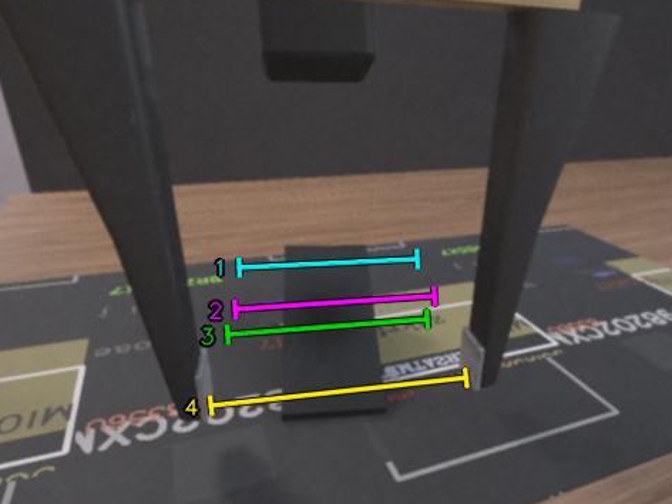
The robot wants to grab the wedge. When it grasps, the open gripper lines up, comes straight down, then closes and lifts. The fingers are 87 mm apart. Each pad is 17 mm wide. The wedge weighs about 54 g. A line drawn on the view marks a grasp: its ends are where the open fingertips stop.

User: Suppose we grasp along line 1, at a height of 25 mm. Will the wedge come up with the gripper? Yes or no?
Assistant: No
